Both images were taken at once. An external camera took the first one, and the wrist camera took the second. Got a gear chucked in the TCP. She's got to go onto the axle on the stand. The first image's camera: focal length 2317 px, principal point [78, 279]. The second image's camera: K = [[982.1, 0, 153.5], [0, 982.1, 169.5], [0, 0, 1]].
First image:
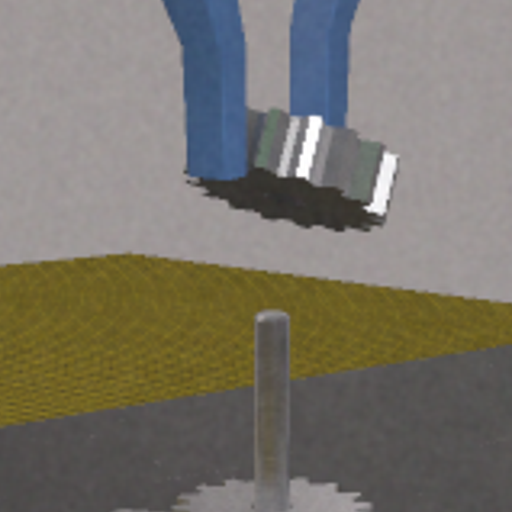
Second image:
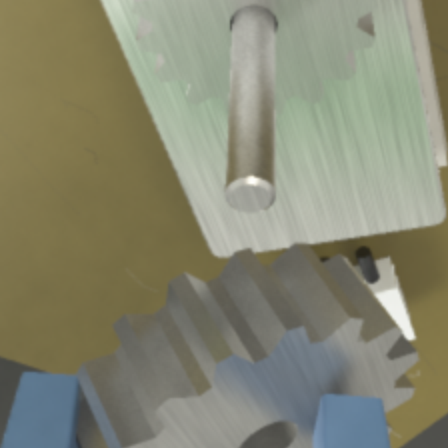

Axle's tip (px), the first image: [272, 313]
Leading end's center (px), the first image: [283, 198]
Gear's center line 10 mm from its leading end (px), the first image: [293, 158]
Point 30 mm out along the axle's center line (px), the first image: [272, 190]
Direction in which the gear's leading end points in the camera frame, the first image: [-0.25, 0.95, -0.19]
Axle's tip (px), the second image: [250, 198]
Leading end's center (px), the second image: [221, 365]
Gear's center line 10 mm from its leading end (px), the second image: [253, 419]
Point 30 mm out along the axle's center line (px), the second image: [247, 350]
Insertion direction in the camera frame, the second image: [0.08, -0.70, 0.71]
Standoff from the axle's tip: 29.0 mm
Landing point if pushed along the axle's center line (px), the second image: [227, 220]
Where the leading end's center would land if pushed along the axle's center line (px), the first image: [283, 319]

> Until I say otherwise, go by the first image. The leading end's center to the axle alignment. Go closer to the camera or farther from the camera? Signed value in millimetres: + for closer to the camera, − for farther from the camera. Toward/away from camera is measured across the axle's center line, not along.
-6.0

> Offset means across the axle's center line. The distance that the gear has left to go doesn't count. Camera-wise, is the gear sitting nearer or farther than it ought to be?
nearer

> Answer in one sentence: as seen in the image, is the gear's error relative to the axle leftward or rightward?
Its error is rightward.

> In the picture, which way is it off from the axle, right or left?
right

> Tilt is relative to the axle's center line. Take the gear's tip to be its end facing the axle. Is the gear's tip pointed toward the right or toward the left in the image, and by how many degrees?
Toward the left, 13°

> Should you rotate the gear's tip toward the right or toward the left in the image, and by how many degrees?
Toward the right, 13°

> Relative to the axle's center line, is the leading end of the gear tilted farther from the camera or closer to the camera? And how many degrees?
25° closer
